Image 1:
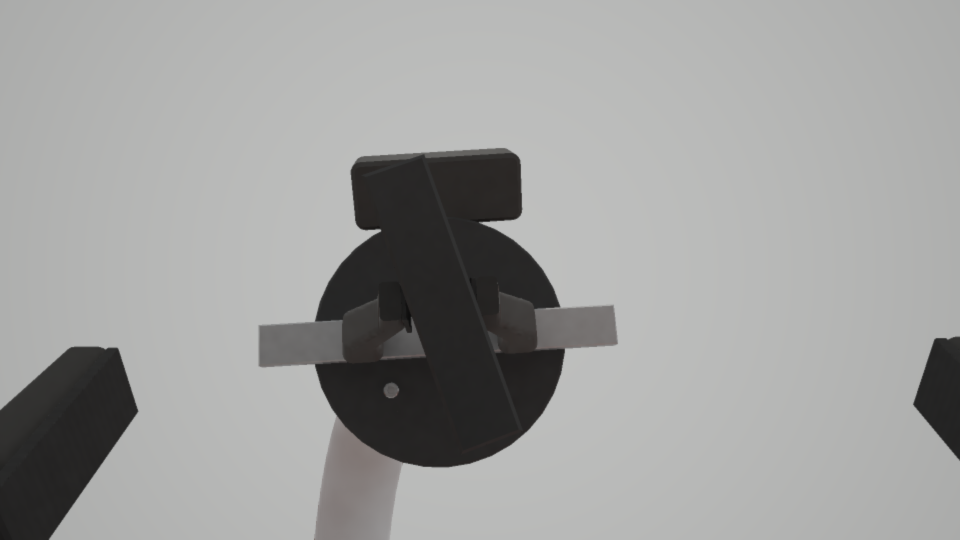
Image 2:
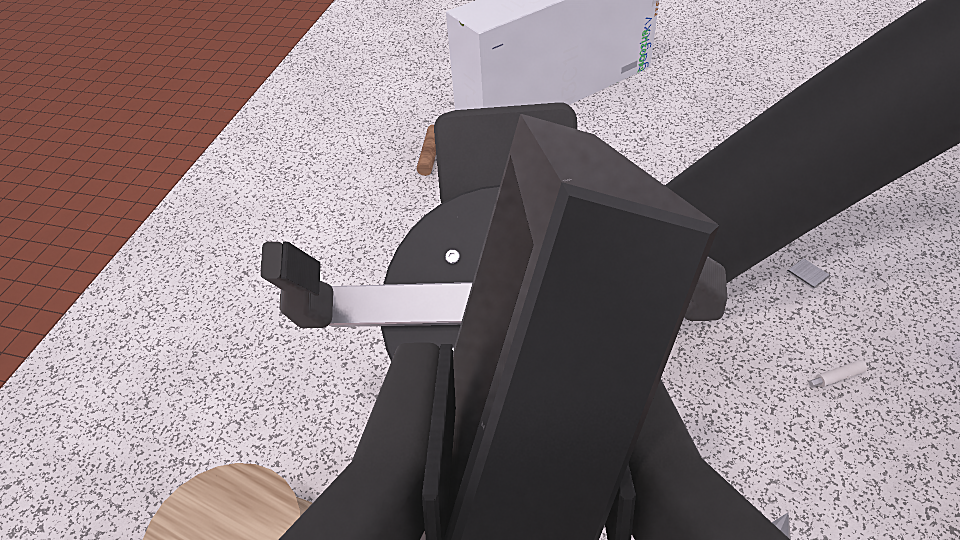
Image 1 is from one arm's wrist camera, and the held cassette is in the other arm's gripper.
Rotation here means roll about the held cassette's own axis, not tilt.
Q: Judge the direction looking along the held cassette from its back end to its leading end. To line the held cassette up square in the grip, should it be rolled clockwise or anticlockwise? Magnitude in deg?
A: anticlockwise, 16°

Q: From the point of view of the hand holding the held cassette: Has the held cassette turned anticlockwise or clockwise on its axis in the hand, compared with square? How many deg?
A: clockwise, 16°

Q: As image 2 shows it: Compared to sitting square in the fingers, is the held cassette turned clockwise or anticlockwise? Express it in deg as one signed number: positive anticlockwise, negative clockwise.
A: -16
